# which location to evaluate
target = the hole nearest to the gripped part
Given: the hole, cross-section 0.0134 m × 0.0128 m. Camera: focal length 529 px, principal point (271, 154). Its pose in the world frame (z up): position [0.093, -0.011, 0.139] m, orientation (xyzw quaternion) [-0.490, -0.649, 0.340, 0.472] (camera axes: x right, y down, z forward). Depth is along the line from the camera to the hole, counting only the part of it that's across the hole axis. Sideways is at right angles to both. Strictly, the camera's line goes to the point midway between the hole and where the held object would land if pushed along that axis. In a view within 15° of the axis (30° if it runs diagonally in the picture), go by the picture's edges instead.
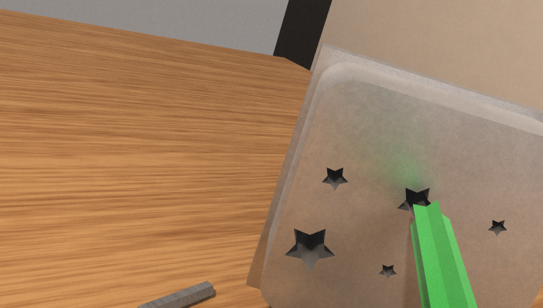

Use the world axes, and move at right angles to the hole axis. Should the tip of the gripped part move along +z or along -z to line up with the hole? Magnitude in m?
+z, 0.0002 m
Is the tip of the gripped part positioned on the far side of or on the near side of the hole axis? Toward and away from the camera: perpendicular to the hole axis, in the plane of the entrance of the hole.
Far side
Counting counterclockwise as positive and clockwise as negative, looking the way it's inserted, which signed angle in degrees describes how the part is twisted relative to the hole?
14°
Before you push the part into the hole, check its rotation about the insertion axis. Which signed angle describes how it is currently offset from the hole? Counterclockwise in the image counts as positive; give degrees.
+14°
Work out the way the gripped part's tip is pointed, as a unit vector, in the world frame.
[-0.99, 0.11, 0.02]
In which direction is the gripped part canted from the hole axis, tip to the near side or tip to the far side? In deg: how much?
Far side, 3°
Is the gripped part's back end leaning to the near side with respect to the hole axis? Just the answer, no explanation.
Yes
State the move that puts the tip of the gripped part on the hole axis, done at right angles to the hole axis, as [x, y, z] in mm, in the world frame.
[0.0, -2.4, 0.2]
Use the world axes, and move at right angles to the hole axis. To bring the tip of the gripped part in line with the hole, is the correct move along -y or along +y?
-y
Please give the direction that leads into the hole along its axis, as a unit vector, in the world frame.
[-1.00, 0.00, 0.00]
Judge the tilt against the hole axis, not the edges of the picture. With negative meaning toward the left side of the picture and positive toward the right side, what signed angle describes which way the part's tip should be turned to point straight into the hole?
-5°
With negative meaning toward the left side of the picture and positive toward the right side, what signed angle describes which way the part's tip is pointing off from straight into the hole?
+5°
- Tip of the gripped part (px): (428, 216)
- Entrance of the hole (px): (416, 202)
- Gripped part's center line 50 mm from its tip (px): (447, 299)
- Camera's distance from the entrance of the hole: 19.4 cm
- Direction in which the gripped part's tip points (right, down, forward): [0.18, -0.30, 0.94]
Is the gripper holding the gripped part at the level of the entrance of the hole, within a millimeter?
No
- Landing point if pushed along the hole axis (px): (422, 205)
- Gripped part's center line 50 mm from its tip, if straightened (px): (469, 302)
